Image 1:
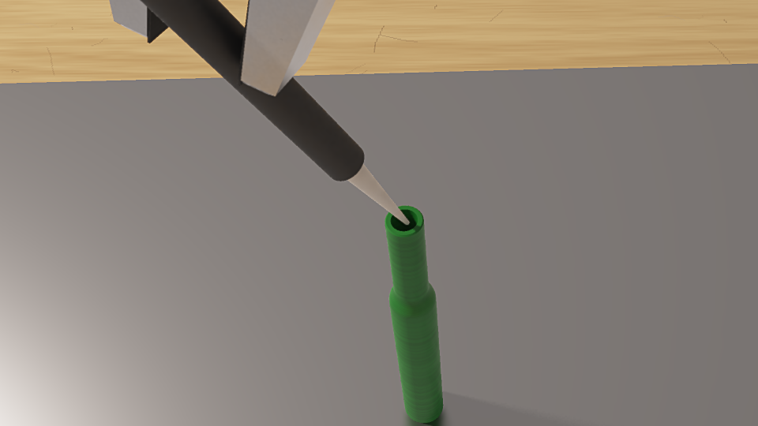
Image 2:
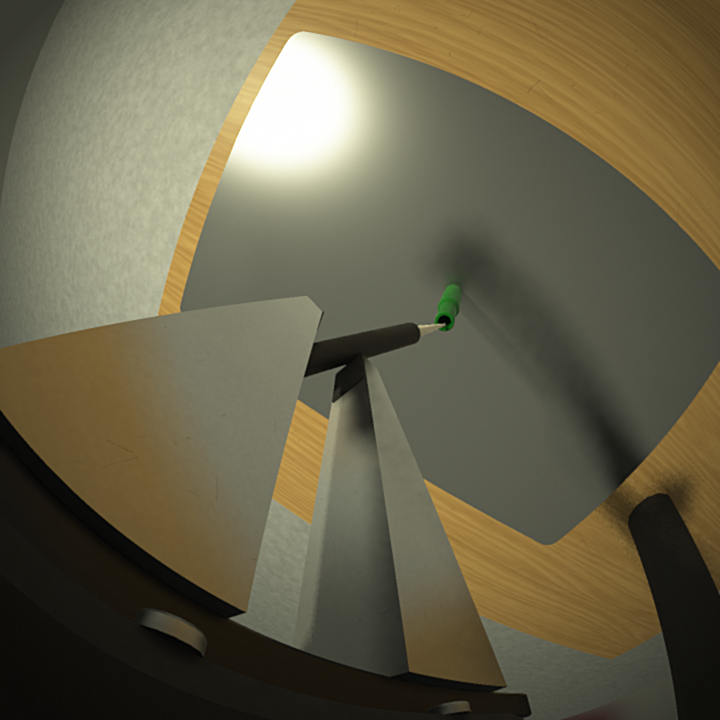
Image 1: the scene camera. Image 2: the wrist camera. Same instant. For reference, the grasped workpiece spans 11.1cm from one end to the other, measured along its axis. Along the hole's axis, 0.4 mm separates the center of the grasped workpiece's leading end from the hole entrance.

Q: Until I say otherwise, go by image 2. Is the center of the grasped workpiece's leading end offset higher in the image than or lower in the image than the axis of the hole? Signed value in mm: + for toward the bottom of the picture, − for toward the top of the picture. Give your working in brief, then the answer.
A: Tip at (444, 324), hole at (444, 321)
Gap along the axis ≈ 0.4 mm
Pushed straight in, it lands at (444, 324)
Its miss has a component of 2.7 px toward the bottom of the picture
Scale that way ≈ 1.71 px/mm
Offset = 2.7 / 1.71 = 1.6 mm
Answer: 1.6
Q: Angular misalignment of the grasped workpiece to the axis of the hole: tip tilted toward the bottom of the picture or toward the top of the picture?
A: Down
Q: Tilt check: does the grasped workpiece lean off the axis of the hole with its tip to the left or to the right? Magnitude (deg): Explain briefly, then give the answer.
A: Tip at (444, 324)
50 mm back along its center line: (394, 337)
If it were straight, that would be at (436, 350)
The difference has a component of 44.2 px to the left
At about 2.24 px/mm, that's 44.2 / 2.24 = 19.7 mm
Its tail end leans asin(19.7 / 50) = 23° that way, so its tip points to the right
Answer: Right, 23°
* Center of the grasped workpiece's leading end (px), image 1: (407, 222)
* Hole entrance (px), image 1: (404, 220)
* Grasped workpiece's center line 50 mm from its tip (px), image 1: (317, 135)
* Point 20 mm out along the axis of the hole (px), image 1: (399, 176)
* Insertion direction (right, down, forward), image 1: [0.09, 0.60, 0.80]
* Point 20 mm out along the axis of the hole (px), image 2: (441, 330)
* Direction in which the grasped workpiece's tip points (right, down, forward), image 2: [0.65, -0.20, 0.73]
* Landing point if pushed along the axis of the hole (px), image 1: (407, 223)
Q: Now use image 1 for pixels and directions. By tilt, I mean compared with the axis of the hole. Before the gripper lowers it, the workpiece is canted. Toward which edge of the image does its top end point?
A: Left
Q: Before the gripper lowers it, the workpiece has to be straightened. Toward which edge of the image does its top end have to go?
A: Right
